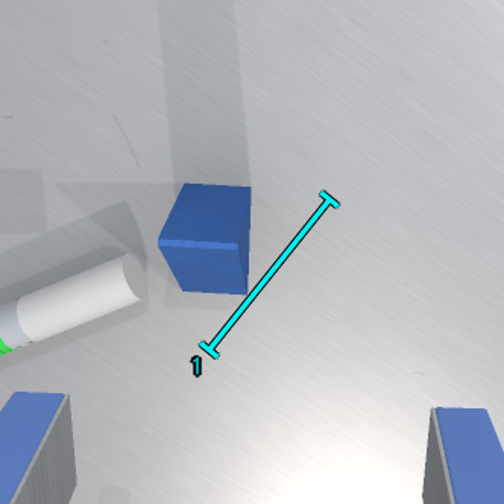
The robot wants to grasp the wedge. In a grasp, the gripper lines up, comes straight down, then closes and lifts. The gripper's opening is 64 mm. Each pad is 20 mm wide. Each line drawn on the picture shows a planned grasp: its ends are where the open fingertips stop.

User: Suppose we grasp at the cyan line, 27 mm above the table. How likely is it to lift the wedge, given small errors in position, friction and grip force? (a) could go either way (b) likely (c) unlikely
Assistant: c
